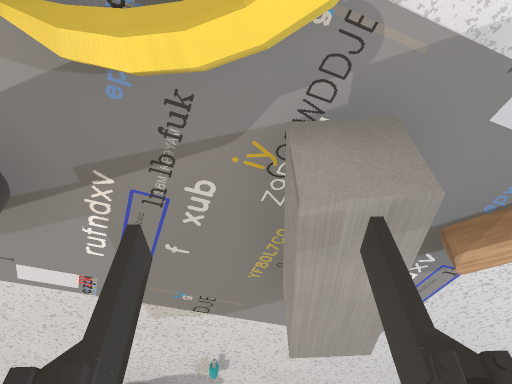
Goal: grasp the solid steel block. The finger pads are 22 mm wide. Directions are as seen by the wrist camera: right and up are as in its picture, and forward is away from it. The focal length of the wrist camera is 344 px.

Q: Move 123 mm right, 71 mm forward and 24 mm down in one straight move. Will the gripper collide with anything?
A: Yes
